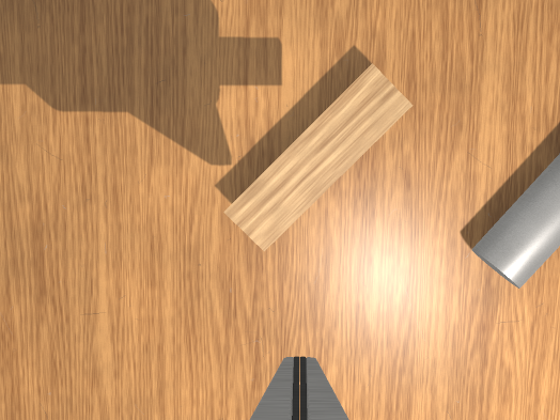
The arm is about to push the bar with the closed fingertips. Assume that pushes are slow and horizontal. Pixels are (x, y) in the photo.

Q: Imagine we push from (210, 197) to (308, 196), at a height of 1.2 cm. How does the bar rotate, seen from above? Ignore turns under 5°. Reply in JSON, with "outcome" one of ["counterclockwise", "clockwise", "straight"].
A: {"outcome": "counterclockwise"}
